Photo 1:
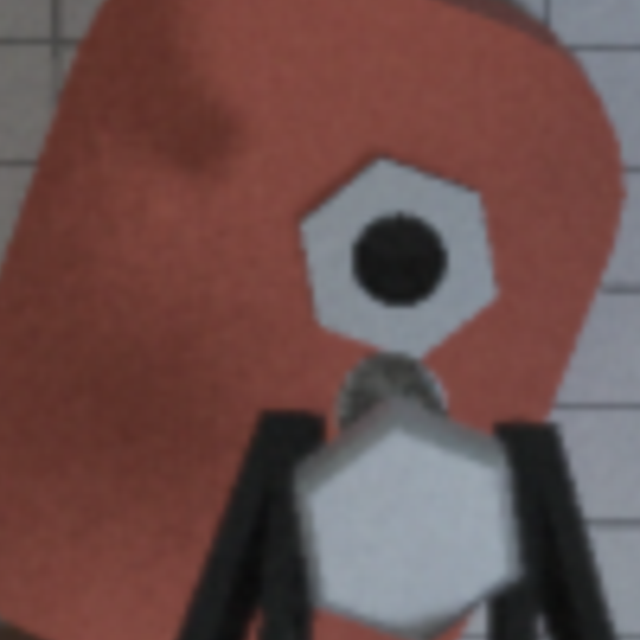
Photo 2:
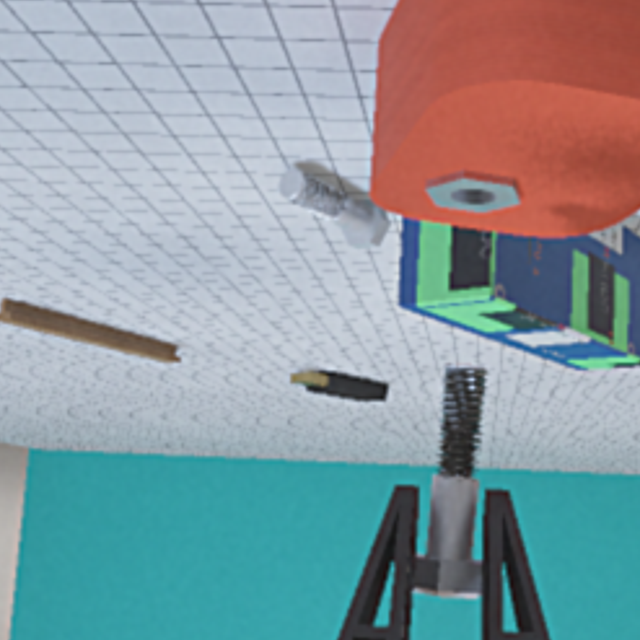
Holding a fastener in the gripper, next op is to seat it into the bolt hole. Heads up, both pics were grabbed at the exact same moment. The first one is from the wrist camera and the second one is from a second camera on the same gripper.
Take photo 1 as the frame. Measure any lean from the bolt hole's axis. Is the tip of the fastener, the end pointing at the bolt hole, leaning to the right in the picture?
No

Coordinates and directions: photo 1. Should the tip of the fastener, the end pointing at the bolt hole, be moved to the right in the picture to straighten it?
Yes

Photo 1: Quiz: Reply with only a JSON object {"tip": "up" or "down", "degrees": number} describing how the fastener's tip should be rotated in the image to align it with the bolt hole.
{"tip": "up", "degrees": 1.8}

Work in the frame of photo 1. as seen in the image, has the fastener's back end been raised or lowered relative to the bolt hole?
it's been raised.

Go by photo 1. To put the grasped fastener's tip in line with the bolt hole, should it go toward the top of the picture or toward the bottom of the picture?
Up

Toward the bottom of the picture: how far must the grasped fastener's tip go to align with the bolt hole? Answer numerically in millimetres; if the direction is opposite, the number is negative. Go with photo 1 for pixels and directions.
-4
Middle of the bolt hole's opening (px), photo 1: (399, 260)
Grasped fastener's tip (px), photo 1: (390, 402)
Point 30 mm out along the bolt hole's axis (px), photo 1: (390, 363)
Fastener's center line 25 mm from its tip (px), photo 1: (406, 516)
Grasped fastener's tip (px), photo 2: (466, 367)
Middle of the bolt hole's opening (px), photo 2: (473, 196)
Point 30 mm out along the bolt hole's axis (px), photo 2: (463, 420)
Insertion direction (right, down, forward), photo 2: [0.04, -0.99, 0.14]
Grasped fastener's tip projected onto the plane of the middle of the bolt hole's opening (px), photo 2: (474, 187)
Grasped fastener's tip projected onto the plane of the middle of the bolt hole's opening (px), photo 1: (397, 316)

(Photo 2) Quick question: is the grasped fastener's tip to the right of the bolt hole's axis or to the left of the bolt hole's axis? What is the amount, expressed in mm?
0 mm
